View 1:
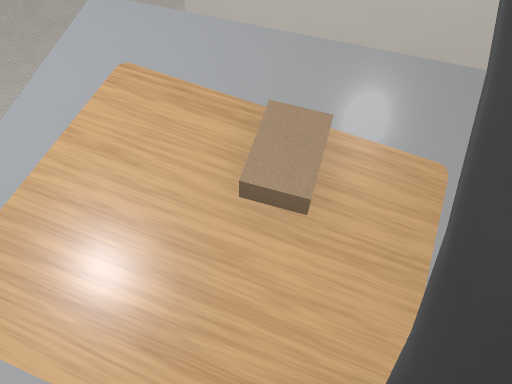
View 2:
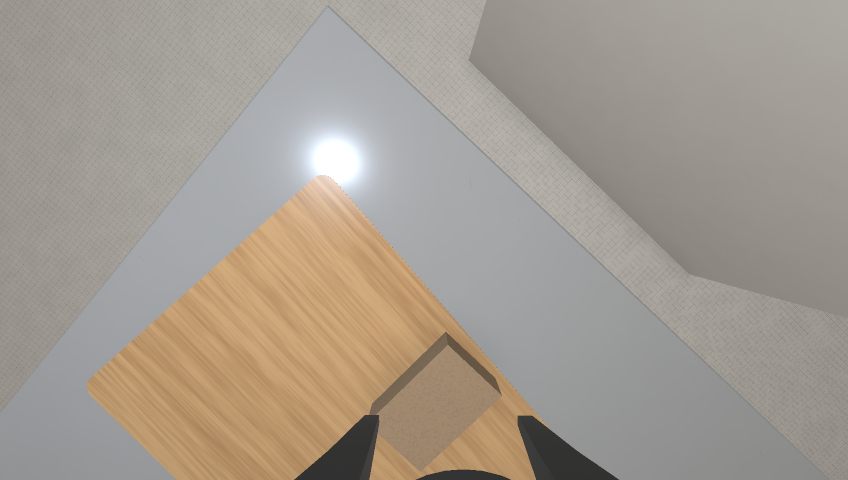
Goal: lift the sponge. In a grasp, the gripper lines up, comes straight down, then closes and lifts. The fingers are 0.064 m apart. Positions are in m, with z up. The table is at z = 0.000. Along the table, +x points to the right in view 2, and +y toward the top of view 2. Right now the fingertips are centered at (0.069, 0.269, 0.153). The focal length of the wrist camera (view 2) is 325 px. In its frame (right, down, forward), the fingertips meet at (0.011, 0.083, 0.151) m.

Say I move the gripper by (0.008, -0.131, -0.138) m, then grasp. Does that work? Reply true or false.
false

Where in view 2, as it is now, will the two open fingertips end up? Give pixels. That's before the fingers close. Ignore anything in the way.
(411, 450) and (480, 451)

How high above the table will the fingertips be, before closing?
0.015 m

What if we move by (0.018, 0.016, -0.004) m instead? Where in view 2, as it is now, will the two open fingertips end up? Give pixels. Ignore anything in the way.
(417, 381) and (553, 382)

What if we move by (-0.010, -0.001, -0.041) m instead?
(373, 374) and (481, 374)

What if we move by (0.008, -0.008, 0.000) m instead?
(396, 435) and (533, 435)
